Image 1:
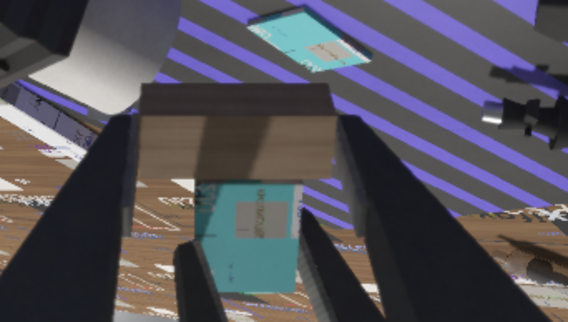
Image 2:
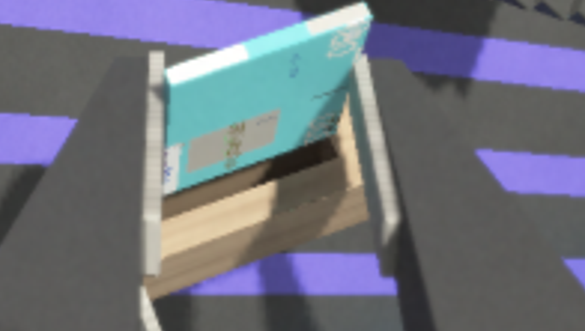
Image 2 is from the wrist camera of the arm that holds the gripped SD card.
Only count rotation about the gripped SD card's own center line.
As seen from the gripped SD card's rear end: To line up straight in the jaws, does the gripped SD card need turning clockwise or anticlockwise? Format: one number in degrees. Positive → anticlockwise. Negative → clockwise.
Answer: -22
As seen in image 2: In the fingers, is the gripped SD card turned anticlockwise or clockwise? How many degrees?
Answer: Anticlockwise, 22 deg
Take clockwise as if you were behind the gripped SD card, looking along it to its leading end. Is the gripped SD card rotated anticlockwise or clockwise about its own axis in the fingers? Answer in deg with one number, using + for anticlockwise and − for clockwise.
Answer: 22
